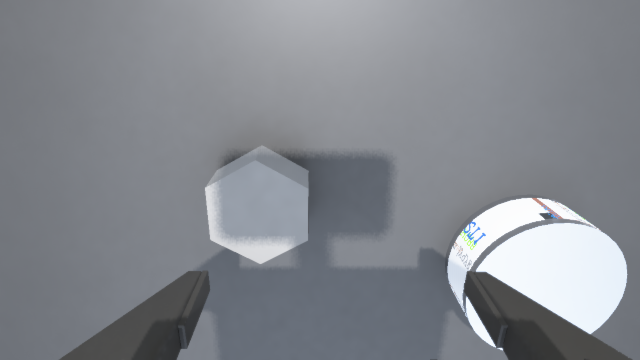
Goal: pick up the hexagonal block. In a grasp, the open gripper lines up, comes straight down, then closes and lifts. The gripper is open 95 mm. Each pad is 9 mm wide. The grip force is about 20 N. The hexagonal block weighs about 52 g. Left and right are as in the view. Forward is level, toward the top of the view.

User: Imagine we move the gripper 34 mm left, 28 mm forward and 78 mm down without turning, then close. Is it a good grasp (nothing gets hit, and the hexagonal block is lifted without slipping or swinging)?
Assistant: No

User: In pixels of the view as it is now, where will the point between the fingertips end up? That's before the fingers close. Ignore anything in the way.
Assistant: (265, 146)

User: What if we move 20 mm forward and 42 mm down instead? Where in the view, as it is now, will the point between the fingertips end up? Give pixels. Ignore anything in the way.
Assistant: (333, 186)

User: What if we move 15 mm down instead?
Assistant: (335, 257)

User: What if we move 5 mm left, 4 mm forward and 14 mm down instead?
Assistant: (323, 250)
